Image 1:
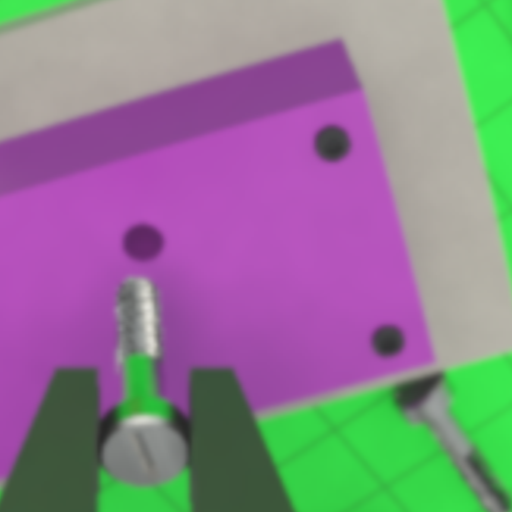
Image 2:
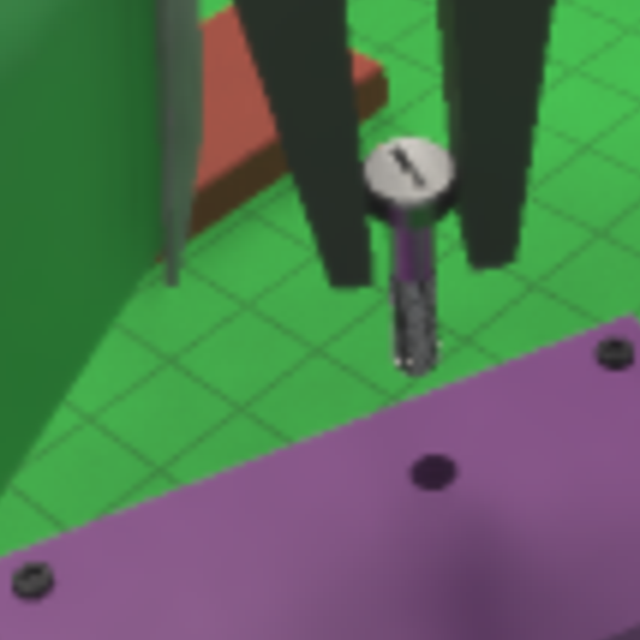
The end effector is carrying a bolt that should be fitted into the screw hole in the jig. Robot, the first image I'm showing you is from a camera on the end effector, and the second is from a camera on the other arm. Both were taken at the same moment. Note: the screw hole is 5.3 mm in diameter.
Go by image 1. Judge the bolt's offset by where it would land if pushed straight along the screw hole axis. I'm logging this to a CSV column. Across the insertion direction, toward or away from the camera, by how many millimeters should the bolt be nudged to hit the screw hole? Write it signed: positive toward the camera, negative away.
-1.0

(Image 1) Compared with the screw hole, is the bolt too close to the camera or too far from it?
Too close

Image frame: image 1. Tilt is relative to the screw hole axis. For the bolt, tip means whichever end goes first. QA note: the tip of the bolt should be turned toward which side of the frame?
Right

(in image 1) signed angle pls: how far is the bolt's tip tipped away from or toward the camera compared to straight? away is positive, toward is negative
-7°

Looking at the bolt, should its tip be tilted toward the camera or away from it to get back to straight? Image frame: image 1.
away

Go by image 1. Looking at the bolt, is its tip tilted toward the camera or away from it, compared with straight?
toward

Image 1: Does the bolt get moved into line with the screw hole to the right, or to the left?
right

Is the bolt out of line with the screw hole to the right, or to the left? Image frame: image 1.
left
